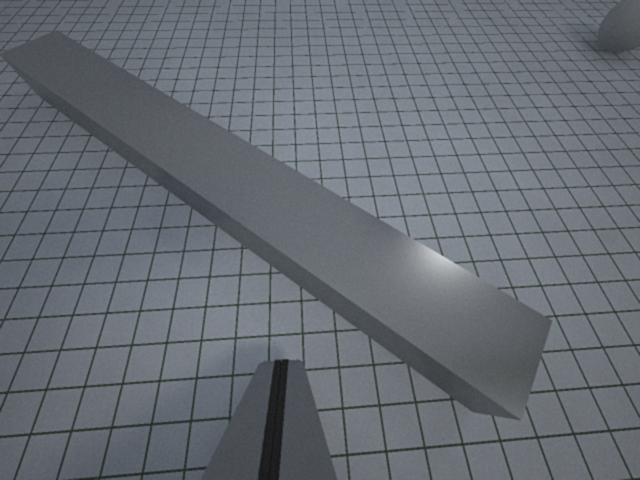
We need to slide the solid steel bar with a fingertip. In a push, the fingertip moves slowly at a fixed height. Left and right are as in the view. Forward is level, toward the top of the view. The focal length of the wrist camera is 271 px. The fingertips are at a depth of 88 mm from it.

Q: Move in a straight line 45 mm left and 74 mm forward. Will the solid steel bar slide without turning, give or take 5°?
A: Yes.

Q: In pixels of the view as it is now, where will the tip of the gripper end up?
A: [192, 186]
